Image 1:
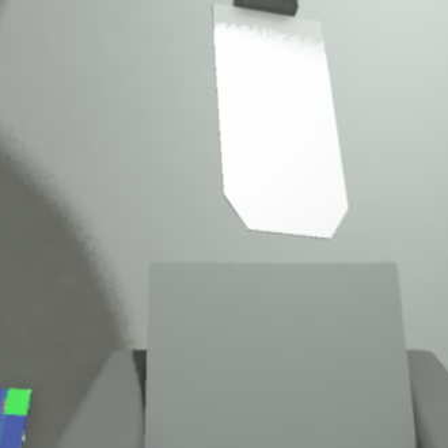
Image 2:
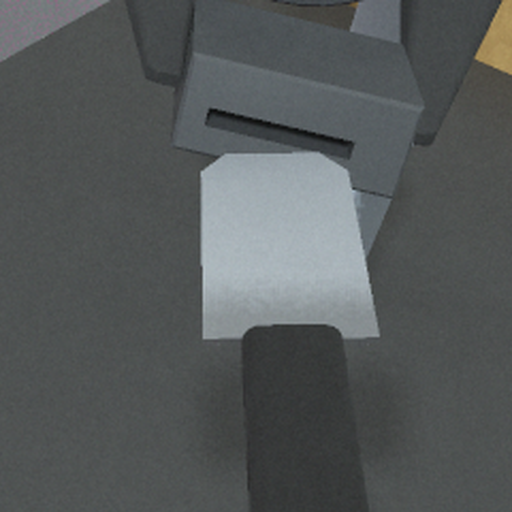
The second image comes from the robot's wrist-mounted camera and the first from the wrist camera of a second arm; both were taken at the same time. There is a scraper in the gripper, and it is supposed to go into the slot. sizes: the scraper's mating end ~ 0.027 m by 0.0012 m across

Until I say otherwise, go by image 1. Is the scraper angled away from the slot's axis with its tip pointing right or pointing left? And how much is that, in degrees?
2° right

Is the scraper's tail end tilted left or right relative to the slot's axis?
Left

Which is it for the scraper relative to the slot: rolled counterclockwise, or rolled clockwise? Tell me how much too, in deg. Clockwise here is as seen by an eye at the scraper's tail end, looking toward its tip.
14° counterclockwise

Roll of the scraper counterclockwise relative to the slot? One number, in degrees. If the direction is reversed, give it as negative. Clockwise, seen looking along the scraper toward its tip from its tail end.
14

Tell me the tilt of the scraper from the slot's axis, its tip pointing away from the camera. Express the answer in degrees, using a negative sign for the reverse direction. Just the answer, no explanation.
-4

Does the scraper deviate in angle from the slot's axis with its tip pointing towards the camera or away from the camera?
Towards
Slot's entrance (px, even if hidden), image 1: [282, 286]
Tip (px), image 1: [289, 234]
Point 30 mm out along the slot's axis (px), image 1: [276, 161]
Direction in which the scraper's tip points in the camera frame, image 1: [0.04, 0.88, -0.48]
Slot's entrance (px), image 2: [280, 133]
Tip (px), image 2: [272, 154]
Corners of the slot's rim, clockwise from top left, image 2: [208, 107], [355, 142], [349, 159], [204, 125]
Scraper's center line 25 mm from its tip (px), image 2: [278, 218]
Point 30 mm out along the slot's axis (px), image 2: [286, 194]
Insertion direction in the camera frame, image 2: [0.02, -0.58, 0.81]
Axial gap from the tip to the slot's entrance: 12.1 mm
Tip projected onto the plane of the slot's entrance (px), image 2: [270, 131]
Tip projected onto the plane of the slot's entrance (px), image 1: [292, 286]

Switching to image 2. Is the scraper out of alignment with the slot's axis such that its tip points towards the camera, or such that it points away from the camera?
Towards

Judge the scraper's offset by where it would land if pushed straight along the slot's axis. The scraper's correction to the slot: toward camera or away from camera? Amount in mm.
Away from camera, 0.7 mm.

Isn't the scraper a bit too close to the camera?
Yes
